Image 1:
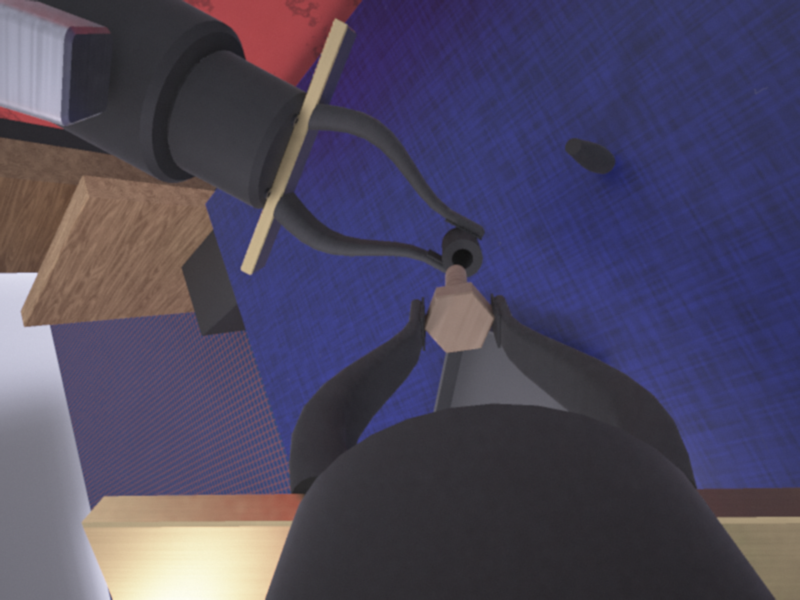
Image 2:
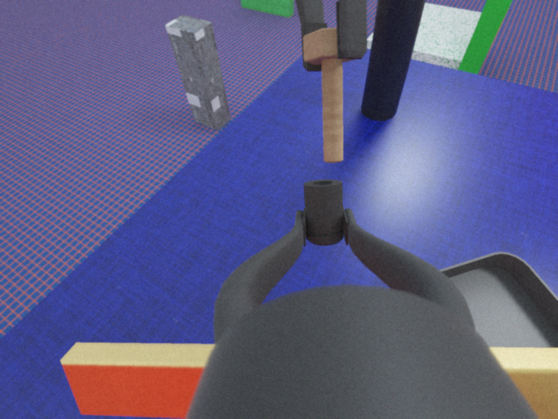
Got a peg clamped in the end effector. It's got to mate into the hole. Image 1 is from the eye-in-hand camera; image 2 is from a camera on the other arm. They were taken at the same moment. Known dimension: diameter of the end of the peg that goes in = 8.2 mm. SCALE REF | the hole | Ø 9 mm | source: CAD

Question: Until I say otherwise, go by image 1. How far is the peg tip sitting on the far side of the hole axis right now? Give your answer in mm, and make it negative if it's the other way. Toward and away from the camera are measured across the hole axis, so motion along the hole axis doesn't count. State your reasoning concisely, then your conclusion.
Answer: Image 1: tip at [455, 274], hole at [462, 259]
Image 2: tip at [333, 161], hole at [322, 182]
Let g be the gap along the axis, d the offset away from image 1's camera, and s the offset to the right in image 1
s ≈ -3.6 mm
In image 1 it looks 5.5 mm out along the axis: 0.28 g + 0.96 d + 0.03 s = 5.5
In image 2 it looks 8.8 mm out along the axis: 0.98 g + 0.12 d + 0.14 s = 8.8
Solving: g = 9.1 mm, d = 3.2 mm
So: +3.2
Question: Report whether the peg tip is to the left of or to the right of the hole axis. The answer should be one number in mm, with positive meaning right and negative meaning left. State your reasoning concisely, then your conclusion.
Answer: Tip at [455, 274], hole at [462, 259]
Gap along the axis ≈ 9.1 mm
Pushed straight in, it lands at [455, 267]
Its miss has a component of 8.5 px left
Scale that way ≈ 2.39 px/mm
Offset = 8.5 / 2.39 = 3.6 mm
So: -3.6
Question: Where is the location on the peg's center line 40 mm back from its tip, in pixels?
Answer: [458, 312]
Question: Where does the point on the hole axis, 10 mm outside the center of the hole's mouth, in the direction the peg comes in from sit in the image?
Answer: [463, 265]
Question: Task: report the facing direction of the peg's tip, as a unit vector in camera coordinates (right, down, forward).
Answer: [0.09, -0.36, 0.93]
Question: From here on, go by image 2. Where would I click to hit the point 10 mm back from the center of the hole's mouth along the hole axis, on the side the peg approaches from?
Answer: [322, 159]
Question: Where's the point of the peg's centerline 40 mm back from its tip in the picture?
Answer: [331, 59]
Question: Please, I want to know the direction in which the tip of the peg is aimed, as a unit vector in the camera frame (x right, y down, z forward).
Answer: [0.06, 0.96, 0.27]
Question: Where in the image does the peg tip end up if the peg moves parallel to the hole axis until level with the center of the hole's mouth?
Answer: [333, 182]
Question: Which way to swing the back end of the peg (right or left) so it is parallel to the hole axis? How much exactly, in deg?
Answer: Left, 1°
